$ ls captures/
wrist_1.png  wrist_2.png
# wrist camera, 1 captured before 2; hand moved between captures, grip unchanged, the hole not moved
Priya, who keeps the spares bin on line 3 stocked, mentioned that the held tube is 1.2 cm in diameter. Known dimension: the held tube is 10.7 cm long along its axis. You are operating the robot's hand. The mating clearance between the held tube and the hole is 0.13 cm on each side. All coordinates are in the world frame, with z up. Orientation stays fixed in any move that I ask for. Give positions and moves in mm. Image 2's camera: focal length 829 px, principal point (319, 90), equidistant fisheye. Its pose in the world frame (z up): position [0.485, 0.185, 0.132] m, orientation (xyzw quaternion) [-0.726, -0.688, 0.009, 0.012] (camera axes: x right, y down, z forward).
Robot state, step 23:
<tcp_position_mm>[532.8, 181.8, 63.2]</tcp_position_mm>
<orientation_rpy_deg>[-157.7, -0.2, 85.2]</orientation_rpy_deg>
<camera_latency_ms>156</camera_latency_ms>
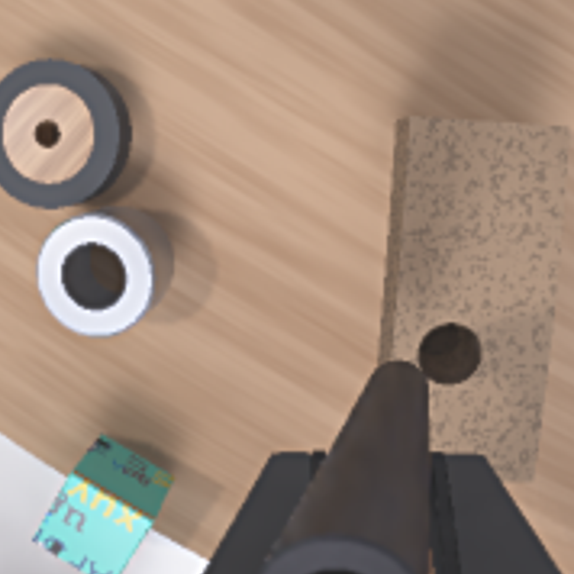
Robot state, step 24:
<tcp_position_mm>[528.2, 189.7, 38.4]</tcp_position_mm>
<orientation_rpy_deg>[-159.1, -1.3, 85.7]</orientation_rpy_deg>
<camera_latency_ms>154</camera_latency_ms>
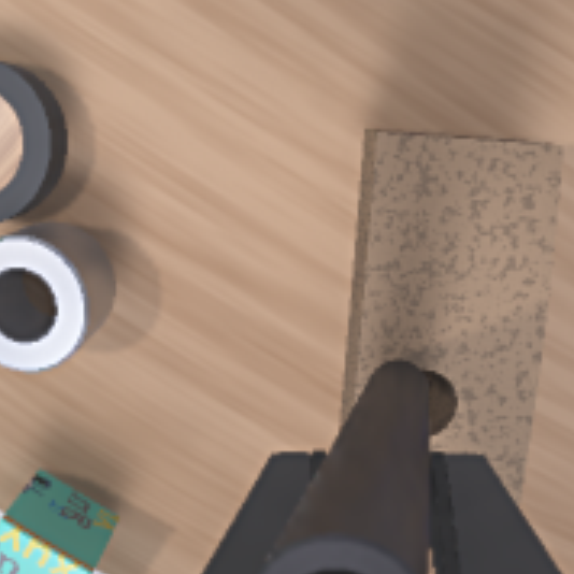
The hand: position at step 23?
[532.8, 181.8, 63.2]
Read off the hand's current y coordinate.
189.7
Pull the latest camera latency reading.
154 ms
